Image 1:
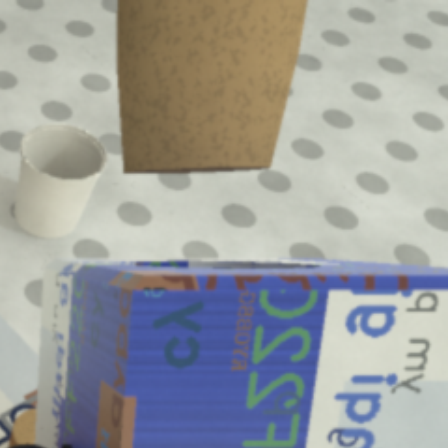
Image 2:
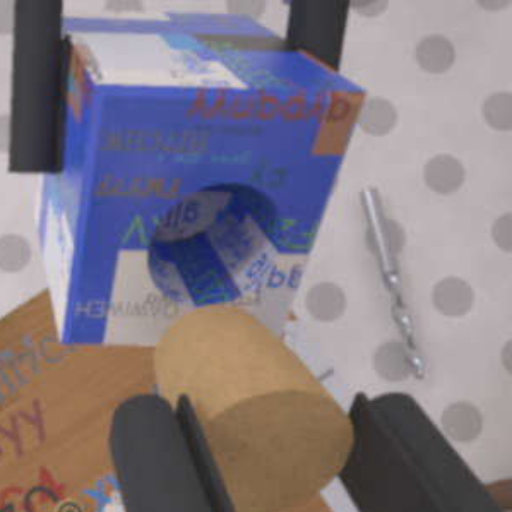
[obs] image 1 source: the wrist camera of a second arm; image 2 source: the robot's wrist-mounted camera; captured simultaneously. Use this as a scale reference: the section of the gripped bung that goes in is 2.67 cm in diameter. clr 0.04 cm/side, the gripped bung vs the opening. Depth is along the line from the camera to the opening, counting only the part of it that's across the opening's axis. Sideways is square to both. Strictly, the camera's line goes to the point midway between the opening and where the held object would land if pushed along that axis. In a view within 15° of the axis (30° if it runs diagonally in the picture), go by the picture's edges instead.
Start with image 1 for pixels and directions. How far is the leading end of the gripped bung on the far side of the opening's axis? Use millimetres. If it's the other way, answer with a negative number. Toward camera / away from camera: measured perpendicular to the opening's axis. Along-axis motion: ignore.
+15.5

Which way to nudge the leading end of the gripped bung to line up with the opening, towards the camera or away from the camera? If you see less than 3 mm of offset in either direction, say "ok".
towards

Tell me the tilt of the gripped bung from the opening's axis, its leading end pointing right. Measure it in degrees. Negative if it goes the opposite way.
+1

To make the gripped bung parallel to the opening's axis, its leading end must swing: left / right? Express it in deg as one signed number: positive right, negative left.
-1

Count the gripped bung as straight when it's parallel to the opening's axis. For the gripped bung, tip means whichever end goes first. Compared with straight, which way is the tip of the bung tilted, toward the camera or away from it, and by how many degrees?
Away from the camera, 2°

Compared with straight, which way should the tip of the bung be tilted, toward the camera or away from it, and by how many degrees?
Toward the camera, 2°

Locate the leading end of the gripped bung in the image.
(194, 170)

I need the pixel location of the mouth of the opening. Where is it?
(216, 264)

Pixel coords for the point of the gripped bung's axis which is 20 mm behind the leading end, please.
(206, 33)

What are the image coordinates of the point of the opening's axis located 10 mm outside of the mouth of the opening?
(224, 193)

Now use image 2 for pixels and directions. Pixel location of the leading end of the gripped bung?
(208, 352)

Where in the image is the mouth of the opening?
(214, 248)

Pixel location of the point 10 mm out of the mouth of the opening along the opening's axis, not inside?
(228, 271)

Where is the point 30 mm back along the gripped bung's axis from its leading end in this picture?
(260, 447)

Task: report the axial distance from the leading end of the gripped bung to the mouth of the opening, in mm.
14.2 mm

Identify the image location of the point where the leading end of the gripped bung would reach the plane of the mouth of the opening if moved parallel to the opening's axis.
(191, 316)

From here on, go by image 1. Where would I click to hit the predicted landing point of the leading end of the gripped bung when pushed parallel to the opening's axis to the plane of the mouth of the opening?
(186, 260)
